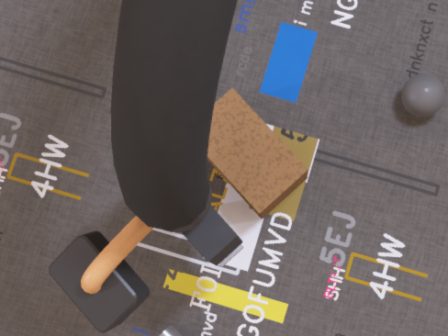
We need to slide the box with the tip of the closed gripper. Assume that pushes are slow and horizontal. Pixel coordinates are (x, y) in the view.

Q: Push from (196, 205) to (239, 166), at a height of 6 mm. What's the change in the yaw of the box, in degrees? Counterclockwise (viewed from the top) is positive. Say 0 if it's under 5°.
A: 0
